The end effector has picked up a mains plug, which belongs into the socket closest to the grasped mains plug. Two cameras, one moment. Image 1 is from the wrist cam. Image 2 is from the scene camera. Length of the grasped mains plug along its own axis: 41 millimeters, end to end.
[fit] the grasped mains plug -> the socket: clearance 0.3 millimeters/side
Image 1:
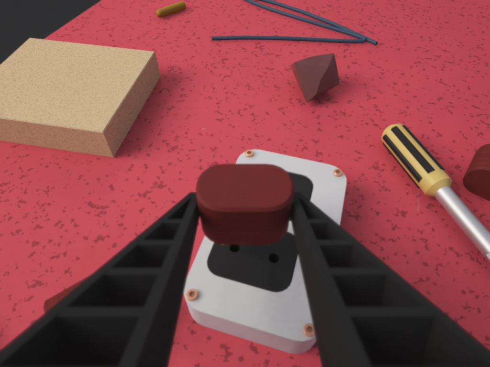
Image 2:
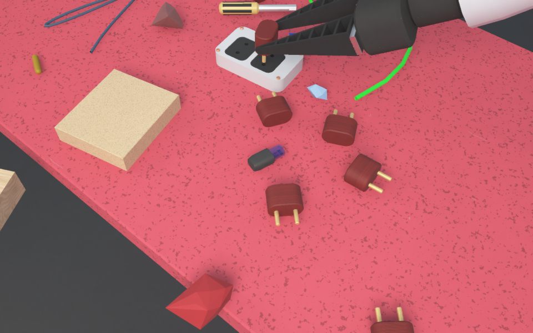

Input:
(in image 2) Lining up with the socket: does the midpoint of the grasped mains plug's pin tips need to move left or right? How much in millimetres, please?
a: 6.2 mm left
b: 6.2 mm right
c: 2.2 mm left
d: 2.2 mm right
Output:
d

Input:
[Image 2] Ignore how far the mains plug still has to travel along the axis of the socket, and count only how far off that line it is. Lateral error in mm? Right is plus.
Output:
-2.2 mm
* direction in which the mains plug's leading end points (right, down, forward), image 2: [-0.01, 0.60, 0.80]

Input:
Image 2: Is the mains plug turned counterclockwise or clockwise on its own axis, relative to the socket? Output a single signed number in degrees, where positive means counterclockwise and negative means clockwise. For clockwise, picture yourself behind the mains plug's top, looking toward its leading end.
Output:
16.7
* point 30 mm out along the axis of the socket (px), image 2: [268, 40]
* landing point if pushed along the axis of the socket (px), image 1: [245, 250]
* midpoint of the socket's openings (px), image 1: [254, 252]
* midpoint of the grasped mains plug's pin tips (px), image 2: [266, 56]
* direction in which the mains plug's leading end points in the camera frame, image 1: [0.00, 0.63, 0.78]
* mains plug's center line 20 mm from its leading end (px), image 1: [245, 216]
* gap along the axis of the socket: 8.7 mm
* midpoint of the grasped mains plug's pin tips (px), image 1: [245, 241]
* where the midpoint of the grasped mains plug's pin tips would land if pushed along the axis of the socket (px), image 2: [266, 62]
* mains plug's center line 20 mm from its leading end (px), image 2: [266, 43]
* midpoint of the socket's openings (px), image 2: [268, 60]

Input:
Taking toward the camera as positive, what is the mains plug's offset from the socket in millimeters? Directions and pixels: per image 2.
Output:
3.8 mm

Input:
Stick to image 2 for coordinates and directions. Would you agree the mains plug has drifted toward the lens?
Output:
Yes
